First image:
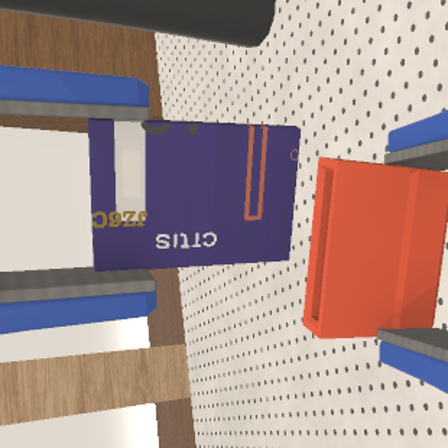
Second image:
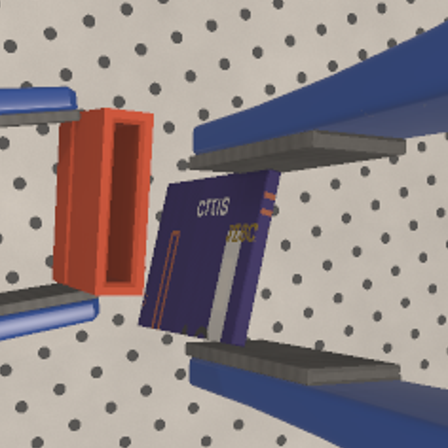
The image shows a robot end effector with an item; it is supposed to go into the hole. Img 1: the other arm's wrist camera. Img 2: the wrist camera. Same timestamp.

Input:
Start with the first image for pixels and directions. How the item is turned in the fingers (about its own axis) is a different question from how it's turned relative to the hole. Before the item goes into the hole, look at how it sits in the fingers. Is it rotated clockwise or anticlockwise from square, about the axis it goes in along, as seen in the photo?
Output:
It's rotated clockwise from square.
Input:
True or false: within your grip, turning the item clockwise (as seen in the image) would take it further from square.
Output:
True
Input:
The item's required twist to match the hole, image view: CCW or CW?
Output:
CCW
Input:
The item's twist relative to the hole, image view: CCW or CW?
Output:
CW
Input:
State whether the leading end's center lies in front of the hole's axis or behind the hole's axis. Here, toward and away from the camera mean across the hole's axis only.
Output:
behind
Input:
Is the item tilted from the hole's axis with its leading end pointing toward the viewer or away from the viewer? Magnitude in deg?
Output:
away, 1 degree
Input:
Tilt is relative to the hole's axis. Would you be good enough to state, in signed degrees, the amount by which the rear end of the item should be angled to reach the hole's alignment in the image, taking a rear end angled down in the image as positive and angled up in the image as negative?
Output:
-5°
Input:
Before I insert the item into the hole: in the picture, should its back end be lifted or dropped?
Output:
Lifted
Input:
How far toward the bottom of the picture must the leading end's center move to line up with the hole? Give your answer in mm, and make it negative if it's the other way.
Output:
8.7
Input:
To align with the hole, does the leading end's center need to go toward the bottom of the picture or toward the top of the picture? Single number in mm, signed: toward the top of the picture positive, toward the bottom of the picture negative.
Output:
-8.7
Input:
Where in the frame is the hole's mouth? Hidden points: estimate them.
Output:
(319, 247)
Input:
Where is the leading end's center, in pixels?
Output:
(293, 195)
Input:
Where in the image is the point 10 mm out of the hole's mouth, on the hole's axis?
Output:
(263, 245)
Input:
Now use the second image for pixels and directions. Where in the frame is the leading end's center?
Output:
(158, 255)
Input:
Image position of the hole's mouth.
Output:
(124, 204)
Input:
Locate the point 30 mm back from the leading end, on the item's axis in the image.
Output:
(249, 257)
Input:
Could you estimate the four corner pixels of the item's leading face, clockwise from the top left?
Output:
(167, 184), (178, 187), (148, 327), (136, 325)
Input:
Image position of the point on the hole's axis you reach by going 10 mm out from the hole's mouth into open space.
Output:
(149, 206)
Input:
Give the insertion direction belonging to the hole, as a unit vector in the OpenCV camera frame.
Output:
[-0.48, -0.13, 0.87]
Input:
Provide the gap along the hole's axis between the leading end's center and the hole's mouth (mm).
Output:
3.8 mm
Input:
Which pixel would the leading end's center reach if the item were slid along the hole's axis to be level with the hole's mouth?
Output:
(148, 253)
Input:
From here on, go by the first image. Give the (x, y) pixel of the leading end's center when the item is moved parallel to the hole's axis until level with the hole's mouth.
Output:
(313, 197)
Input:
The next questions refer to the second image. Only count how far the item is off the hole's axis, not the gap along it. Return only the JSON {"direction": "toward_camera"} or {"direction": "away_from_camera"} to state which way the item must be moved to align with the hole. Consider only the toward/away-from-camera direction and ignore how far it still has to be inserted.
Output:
{"direction": "toward_camera"}
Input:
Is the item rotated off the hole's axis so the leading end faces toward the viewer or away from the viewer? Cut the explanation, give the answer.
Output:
away
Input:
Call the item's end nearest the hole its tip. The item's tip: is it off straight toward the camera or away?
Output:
Away, by 2°.
